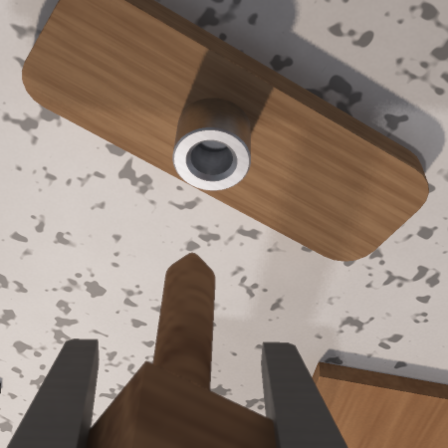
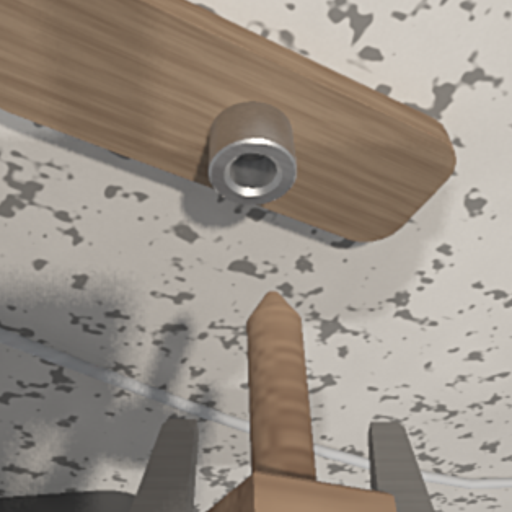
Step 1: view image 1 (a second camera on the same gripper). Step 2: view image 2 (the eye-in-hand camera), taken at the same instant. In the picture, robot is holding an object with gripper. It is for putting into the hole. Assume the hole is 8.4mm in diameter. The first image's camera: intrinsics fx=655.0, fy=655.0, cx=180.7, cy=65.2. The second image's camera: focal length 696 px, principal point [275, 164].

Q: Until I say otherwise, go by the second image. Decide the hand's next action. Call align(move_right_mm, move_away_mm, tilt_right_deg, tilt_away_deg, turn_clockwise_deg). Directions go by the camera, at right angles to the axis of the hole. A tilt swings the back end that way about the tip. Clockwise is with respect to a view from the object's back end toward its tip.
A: align(-1.9, -0.4, 0, -3, 0)
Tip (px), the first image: [192, 257]
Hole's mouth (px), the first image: [211, 161]
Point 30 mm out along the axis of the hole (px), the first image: [202, 279]
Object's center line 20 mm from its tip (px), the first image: [182, 361]
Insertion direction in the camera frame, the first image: [0.09, -0.49, 0.87]
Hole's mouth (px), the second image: [253, 174]
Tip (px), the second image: [272, 294]
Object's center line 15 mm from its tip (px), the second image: [278, 390]
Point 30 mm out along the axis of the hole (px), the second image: [260, 316]
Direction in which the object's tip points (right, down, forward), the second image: [-0.06, -0.70, 0.71]
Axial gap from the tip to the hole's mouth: 26.0 mm
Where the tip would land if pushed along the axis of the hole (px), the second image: [264, 175]
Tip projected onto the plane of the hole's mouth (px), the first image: [201, 159]
